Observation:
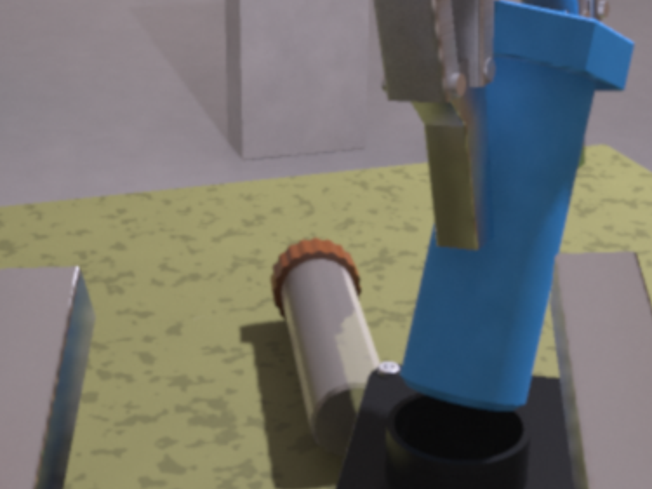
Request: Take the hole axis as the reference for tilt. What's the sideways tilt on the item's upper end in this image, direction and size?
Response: Right, 9°
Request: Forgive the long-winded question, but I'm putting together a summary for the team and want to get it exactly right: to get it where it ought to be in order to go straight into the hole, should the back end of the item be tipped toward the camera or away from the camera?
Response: Toward
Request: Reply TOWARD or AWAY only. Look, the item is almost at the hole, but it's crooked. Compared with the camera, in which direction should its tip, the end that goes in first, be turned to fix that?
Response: AWAY
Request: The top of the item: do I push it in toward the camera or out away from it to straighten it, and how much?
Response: In toward the camera, 22 degrees
